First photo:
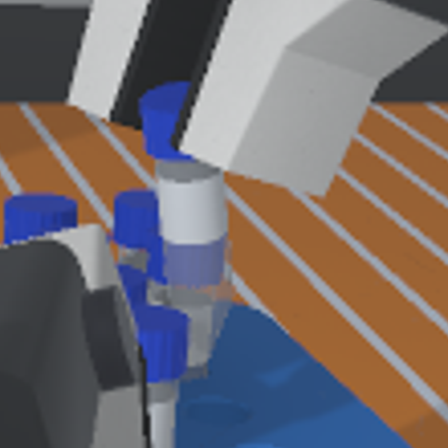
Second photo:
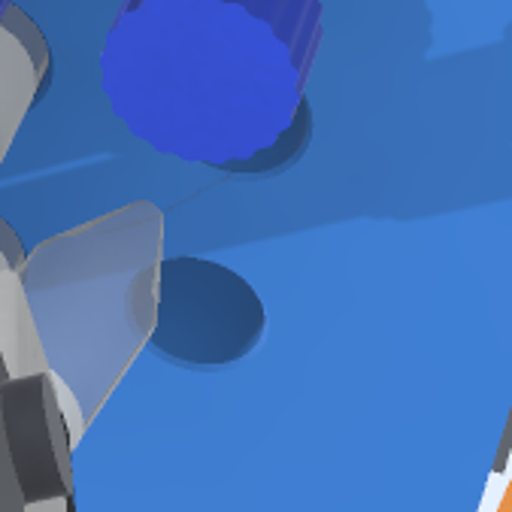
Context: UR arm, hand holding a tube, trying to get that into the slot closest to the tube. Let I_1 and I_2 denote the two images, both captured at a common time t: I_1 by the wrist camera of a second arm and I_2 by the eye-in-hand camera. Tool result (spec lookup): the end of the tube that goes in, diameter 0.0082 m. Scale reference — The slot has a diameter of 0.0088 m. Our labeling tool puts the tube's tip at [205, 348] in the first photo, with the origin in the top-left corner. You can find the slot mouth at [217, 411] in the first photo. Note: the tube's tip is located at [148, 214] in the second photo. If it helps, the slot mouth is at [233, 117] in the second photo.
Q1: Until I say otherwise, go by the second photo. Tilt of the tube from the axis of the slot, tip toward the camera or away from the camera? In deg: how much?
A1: toward, 7 deg

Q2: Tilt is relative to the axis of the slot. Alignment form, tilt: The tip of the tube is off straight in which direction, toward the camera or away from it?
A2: The tip is off straight by 7° toward the camera.

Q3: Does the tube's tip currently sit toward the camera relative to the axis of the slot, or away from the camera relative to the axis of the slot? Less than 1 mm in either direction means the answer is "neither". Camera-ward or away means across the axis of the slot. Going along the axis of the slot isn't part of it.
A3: away

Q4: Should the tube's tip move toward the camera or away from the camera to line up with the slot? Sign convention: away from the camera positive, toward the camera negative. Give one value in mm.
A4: -1.7

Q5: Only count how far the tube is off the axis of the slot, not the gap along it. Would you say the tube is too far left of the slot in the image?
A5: Yes

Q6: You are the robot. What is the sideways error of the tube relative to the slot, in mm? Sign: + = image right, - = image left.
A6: -2.6 mm

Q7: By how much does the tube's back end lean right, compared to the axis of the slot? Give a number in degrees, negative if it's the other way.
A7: -10

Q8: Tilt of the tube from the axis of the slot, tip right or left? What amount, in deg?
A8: right, 10 deg
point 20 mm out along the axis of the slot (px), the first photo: [229, 265]
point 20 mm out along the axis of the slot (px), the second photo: [154, 324]
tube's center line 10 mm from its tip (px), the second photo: [70, 322]
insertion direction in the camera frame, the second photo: [0.32, -0.64, 0.70]
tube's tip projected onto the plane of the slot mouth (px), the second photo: [185, 122]
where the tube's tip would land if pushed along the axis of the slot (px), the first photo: [199, 415]

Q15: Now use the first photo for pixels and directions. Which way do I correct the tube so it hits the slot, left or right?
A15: right
